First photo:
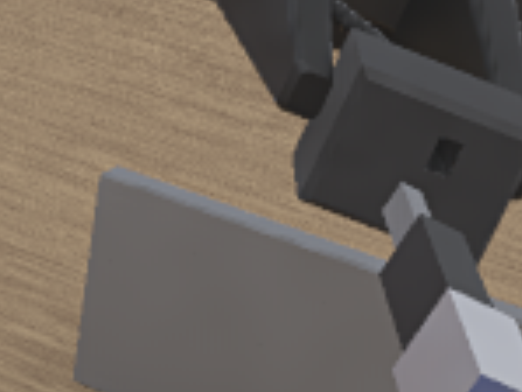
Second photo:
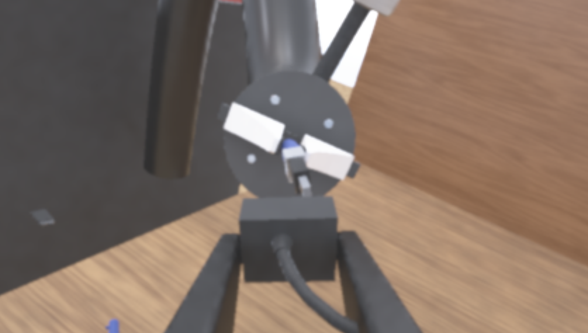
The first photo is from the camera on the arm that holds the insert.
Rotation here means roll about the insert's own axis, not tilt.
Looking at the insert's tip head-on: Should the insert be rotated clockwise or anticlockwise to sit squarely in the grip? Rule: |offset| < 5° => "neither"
clockwise

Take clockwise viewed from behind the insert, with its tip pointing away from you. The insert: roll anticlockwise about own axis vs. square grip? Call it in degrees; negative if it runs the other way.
-32

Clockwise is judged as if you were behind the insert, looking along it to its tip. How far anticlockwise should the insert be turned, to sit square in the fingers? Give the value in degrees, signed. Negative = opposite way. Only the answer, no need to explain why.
32

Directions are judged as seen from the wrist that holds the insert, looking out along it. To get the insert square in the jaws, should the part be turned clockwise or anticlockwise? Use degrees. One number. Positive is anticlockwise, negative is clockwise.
32
